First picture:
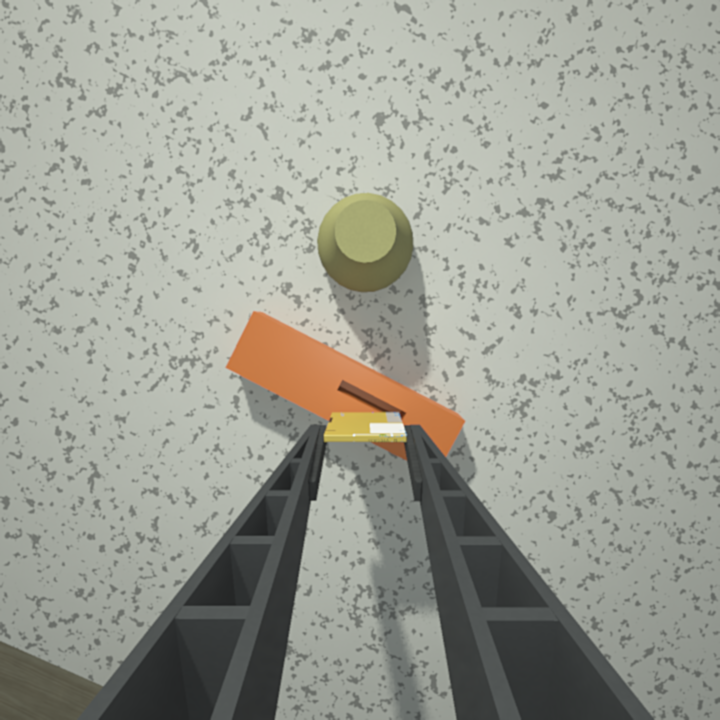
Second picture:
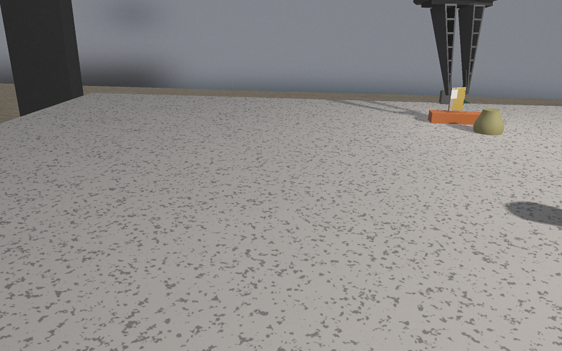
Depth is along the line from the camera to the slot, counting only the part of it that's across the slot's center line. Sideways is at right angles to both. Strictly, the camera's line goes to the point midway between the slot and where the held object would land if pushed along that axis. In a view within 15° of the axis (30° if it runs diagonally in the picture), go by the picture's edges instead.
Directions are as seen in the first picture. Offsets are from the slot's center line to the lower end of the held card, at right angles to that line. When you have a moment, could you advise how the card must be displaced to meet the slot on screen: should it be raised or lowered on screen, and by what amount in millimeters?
Raised, 5 mm

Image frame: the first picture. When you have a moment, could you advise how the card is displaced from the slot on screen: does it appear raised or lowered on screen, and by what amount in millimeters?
Lowered, 5 mm

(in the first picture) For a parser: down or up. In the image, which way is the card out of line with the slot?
down

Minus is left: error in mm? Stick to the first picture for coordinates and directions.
-2 mm

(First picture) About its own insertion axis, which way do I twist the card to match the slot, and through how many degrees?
Clockwise, through 28 degrees.

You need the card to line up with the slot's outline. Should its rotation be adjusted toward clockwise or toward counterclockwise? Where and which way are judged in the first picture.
It should be adjusted toward clockwise.

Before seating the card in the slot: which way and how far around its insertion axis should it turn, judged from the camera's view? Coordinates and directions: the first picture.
clockwise 28°
